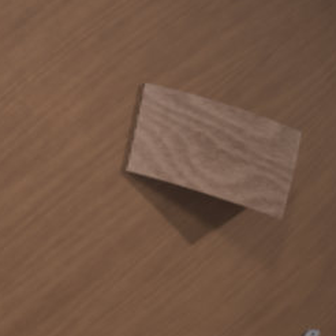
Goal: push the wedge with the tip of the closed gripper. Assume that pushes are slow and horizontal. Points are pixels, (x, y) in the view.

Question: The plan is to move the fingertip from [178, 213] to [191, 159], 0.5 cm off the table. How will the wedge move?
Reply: It slides, and turns clockwise by about 25° (seen from above).
